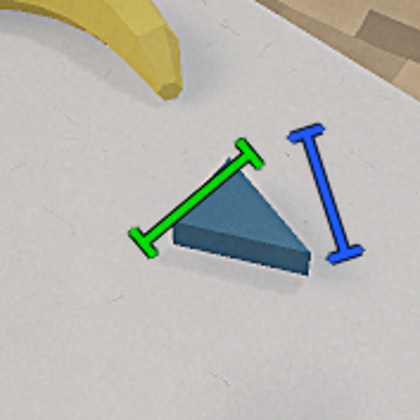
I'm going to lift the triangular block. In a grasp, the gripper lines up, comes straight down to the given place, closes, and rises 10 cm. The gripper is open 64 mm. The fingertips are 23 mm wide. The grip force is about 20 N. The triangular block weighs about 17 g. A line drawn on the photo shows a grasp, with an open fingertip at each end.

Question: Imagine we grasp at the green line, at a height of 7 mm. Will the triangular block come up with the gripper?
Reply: Yes.
